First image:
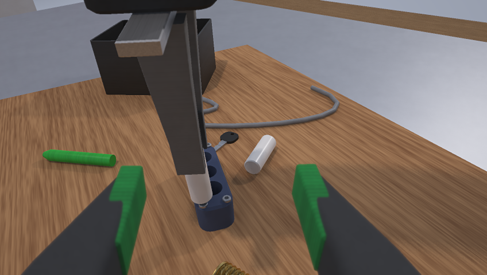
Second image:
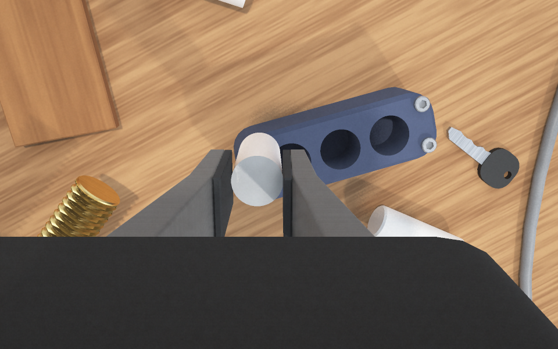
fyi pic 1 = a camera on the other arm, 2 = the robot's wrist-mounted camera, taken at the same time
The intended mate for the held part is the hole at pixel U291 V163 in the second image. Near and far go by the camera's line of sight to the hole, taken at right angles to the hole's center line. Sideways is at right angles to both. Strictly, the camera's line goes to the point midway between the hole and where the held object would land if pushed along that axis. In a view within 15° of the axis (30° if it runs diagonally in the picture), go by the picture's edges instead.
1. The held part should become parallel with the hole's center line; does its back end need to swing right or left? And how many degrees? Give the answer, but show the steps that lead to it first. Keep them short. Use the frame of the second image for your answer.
Tip at [259, 152]
30 mm back along its center line: [258, 169]
If it were straight, that would be at [267, 172]
The difference has a component of 7.0 px left
At about 2.89 px/mm, that's 7.0 / 2.89 = 2.4 mm
Its back end leans asin(2.4 / 30) = 5° that way, so its tip points right
So: 5° right
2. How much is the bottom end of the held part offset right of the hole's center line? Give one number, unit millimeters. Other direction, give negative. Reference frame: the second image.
-9.5
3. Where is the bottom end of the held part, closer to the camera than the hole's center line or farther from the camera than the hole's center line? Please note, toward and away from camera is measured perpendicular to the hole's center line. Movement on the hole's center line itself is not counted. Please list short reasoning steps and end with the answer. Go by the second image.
The second image: tip at [259, 152], hole at [291, 163]
The first image: tip at [201, 196], hole at [211, 188]
Let g be the gap along the axis, d the offset away from the second image's camera, and s the offset to the right in the second image
s ≈ -9.5 mm
In the second image it looks -10.3 mm out along the axis: 0.29 g + 0.95 d + 0.07 s = -10.3
In the first image it looks -4.9 mm out along the axis: 0.75 g + 0.2 d + 0.63 s = -4.9
Solving: g = 4.5 mm, d = -11.5 mm
So: closer
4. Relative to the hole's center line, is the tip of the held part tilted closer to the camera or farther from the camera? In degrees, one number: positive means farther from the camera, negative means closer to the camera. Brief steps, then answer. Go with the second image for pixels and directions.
Tip at [259, 152]
30 mm back along its center line: [258, 169]
If it were straight, that would be at [267, 172]
The difference has a component of 6.1 px closer to the camera
At about 2.78 px/mm, that's 6.1 / 2.78 = 2.2 mm
Its back end leans asin(2.2 / 30) = 4° that way, so its tip points farther from the camera
So: 4
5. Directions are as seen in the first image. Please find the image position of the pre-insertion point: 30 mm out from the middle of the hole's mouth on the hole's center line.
[207, 158]
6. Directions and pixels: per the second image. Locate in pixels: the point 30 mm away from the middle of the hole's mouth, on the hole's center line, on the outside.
[303, 184]
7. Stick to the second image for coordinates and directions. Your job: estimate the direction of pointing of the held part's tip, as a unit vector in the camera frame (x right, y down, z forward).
[-0.02, -0.24, 0.97]
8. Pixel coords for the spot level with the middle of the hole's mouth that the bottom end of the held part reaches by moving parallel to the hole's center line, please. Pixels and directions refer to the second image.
[258, 149]
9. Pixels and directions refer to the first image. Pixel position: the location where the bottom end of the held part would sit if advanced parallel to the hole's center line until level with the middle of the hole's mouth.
[202, 200]
